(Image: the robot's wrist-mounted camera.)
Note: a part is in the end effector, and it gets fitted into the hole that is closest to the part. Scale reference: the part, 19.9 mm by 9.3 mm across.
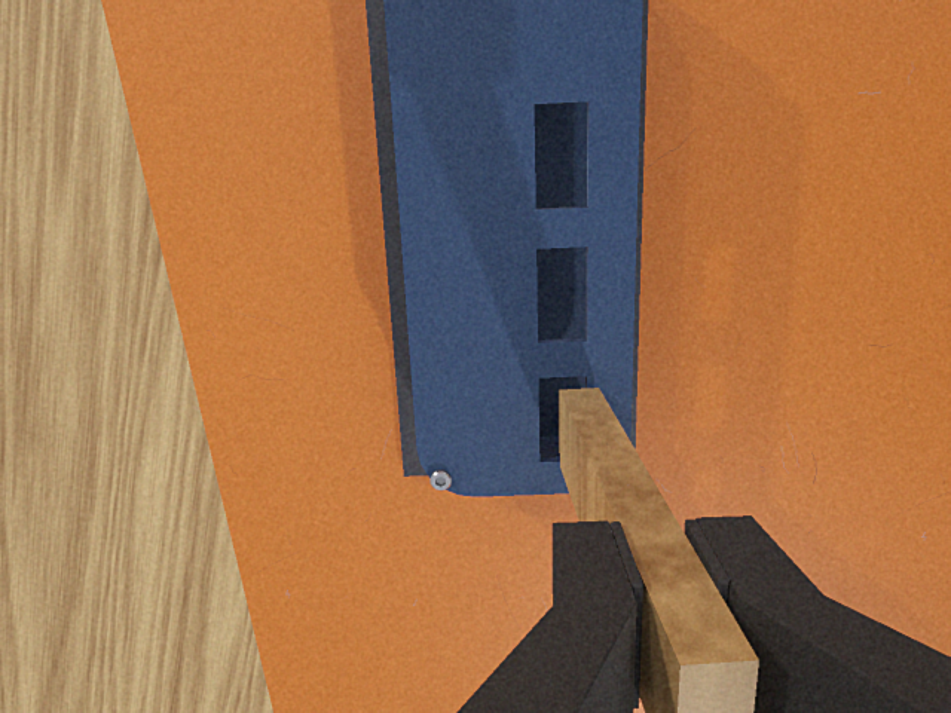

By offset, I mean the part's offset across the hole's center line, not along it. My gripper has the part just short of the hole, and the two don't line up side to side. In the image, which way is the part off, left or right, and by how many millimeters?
Right, 3.1 mm
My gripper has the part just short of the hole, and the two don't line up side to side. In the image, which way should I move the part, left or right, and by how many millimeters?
Left, 3.1 mm
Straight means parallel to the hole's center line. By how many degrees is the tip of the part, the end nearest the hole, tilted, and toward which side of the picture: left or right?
2° to the left
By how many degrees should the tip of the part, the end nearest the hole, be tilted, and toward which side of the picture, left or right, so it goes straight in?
2° to the right
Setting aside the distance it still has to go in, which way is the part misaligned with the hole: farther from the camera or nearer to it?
Farther
